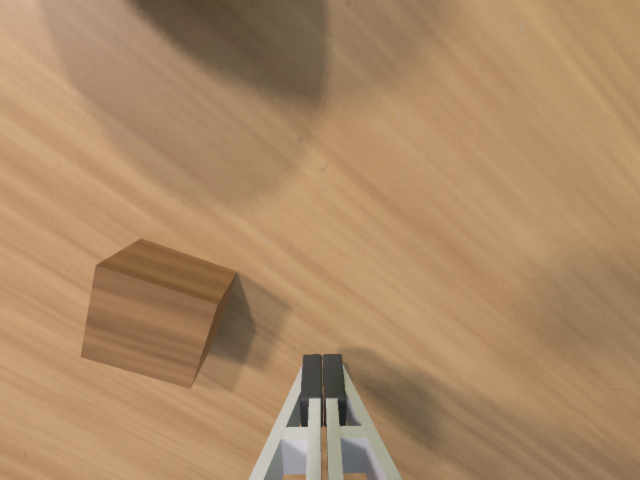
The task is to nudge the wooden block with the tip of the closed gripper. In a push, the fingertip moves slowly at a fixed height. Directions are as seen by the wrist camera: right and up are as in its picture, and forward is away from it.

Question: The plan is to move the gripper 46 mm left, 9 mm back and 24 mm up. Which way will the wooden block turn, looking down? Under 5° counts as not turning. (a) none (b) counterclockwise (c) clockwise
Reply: b

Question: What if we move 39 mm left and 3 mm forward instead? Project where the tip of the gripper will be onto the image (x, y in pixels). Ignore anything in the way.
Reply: (207, 362)

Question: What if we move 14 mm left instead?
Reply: (278, 365)

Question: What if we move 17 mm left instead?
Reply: (268, 366)

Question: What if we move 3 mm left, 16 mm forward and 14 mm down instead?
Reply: (314, 384)
